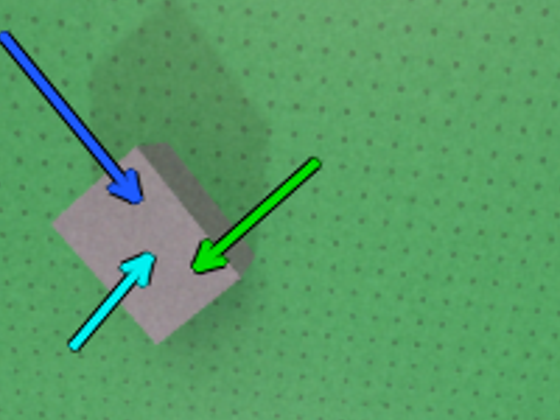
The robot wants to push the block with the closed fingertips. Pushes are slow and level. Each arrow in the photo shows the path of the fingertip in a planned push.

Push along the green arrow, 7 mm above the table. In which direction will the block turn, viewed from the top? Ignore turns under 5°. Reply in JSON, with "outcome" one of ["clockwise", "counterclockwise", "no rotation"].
{"outcome": "clockwise"}
